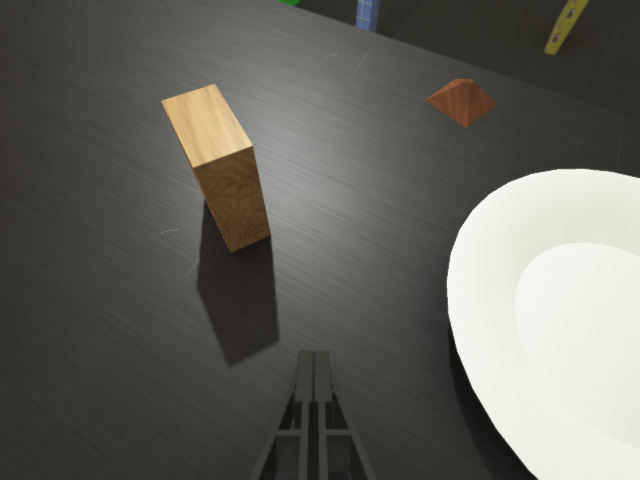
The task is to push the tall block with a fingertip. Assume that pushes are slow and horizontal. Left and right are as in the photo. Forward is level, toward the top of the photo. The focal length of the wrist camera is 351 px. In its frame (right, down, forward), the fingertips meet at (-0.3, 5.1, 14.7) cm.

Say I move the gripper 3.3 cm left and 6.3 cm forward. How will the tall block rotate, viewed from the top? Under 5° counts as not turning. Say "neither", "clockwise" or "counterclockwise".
neither

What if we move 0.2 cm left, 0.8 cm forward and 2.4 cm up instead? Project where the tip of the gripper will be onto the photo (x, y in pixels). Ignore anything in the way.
(308, 327)

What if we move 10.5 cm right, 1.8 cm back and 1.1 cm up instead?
(597, 406)
